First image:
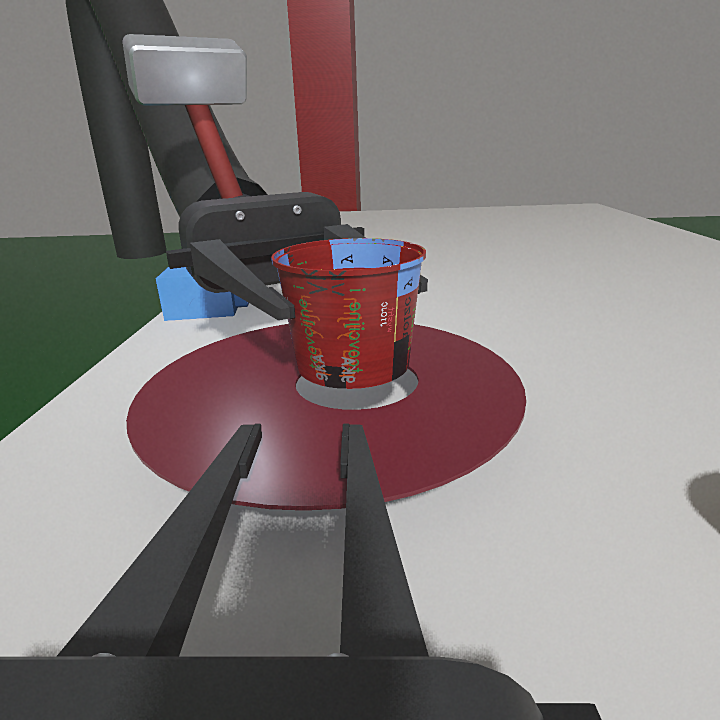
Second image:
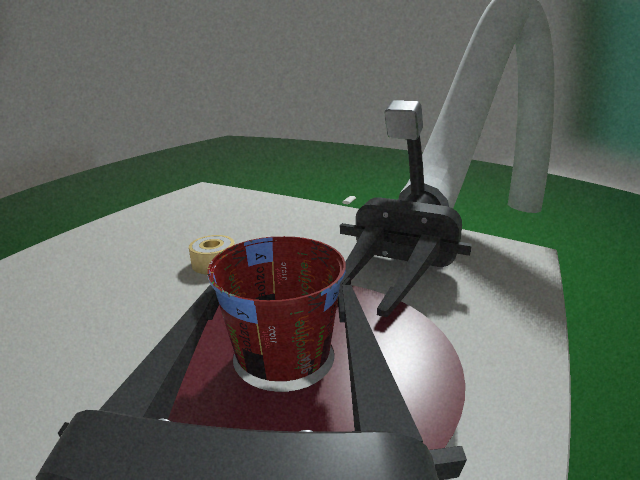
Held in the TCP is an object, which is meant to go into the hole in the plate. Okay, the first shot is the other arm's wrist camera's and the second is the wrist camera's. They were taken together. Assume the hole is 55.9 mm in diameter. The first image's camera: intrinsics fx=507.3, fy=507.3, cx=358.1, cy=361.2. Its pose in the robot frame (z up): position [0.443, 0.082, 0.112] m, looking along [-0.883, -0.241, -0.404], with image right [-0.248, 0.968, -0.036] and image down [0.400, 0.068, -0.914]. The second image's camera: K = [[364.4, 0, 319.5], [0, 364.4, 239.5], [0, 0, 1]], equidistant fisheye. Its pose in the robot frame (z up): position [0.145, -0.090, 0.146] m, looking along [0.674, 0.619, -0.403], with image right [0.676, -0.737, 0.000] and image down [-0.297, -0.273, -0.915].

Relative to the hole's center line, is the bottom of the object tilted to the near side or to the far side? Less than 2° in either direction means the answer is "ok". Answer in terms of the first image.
ok
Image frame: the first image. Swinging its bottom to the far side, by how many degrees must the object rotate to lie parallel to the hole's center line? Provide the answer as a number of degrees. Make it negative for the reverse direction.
0
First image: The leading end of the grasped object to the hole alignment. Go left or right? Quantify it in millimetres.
1.2 mm right
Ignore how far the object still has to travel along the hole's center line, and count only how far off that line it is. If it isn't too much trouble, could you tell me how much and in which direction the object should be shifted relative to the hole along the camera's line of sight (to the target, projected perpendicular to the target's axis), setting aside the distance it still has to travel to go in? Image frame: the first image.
2.2 mm toward the camera
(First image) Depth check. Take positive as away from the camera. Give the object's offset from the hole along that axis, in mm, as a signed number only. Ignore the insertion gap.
+2.2
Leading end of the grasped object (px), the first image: [353, 363]
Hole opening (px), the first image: [356, 379]
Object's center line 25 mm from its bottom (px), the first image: [351, 311]
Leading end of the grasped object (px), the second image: [282, 347]
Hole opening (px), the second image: [283, 354]
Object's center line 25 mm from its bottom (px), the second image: [279, 309]
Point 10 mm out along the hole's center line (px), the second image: [282, 340]
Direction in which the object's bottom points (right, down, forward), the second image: [0.00, 0.92, 0.40]
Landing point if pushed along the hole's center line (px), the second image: [283, 357]
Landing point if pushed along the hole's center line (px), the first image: [354, 377]
